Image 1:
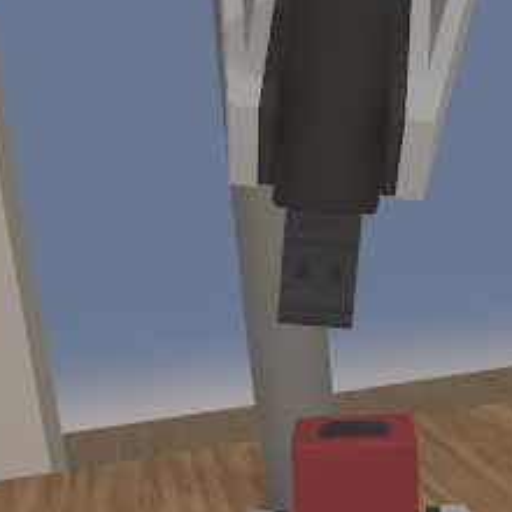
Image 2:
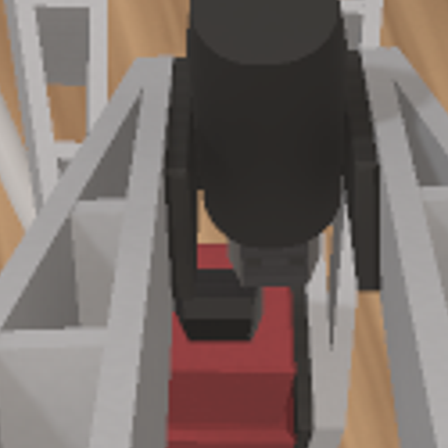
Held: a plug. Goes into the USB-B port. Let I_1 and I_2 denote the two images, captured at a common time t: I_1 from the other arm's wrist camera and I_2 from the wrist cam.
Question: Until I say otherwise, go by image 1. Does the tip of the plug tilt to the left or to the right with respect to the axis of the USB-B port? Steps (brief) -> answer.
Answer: Tip at [315, 322]
30 mm back along its center line: [339, 31]
If it were straight, that would be at [302, 29]
The difference has a component of 36.8 px to the right
At about 9.77 px/mm, that's 36.8 / 9.77 = 3.8 mm
Its rear end leans asin(3.8 / 30) = 7° that way, so its tip points to the left
=> left
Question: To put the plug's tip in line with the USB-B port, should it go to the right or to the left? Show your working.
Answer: Tip at [315, 322], USB-B port at [353, 428]
Gap along the axis ≈ 12.1 mm
Pushed straight in, it lands at [319, 429]
Its miss has a component of 34.0 px to the left
Scale that way ≈ 8.91 px/mm
Offset = 34.0 / 8.91 = 3.8 mm
=> right
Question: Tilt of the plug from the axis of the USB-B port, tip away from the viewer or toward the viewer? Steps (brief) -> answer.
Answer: If it were straight, the plug would be seen about 80° from end-on
It's seen about 83° from end-on
Its rear end leans 83 - 80 = 3° away from the viewer, so its tip points toward the viewer
=> toward
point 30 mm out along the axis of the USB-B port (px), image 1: [344, 150]
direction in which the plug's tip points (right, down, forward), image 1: [-0.08, 0.96, 0.26]
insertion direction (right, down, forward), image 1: [0.05, 0.95, 0.31]
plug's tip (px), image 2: [274, 248]
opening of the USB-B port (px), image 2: [218, 304]
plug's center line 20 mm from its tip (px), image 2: [270, 143]
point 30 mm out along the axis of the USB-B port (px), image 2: [250, 142]
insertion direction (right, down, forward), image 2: [-0.08, 0.51, 0.86]
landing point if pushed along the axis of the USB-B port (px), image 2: [260, 307]
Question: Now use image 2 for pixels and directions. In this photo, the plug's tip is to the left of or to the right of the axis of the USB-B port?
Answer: right
